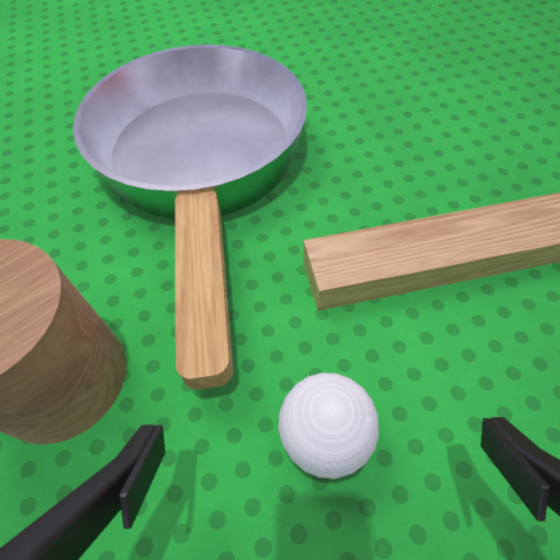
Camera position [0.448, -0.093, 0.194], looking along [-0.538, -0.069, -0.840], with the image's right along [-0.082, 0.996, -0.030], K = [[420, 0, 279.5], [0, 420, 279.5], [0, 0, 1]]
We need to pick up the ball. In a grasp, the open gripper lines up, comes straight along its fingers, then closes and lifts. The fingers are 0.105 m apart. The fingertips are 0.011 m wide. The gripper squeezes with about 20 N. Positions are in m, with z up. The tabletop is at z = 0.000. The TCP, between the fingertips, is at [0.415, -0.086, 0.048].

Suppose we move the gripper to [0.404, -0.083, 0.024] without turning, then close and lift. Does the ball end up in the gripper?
Yes

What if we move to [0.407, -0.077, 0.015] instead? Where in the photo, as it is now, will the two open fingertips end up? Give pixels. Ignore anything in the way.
[212, 439] and [471, 434]

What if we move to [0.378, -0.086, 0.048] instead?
[186, 339] and [463, 332]

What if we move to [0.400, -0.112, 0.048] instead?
[102, 390] and [397, 384]
